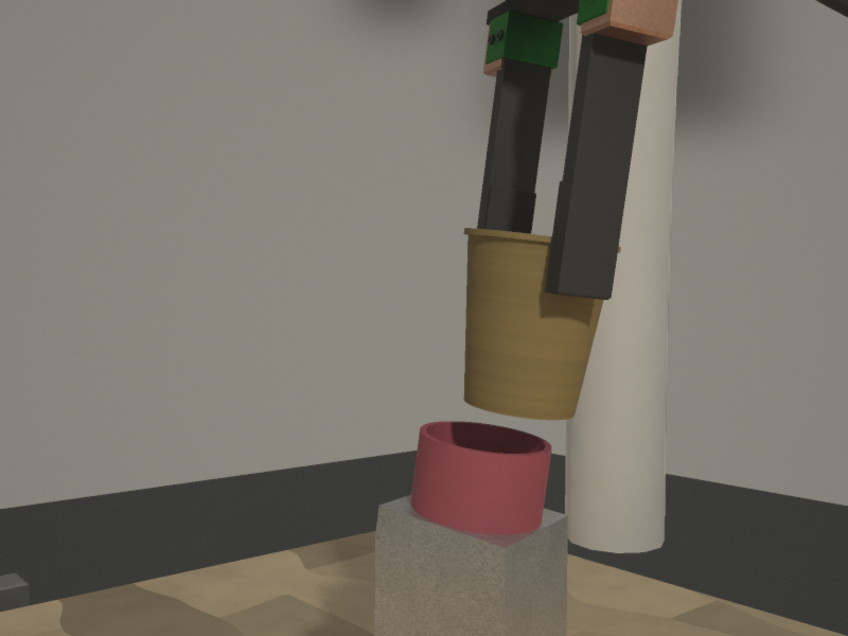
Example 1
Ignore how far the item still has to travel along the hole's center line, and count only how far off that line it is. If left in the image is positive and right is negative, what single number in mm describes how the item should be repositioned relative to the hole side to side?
+10.2 mm

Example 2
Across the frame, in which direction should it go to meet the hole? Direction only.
left

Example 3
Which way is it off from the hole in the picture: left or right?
Right

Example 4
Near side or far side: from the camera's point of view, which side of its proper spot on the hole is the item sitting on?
Far side

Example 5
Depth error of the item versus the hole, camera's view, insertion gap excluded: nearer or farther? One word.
farther

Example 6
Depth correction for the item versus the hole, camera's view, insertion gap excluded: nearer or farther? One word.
nearer
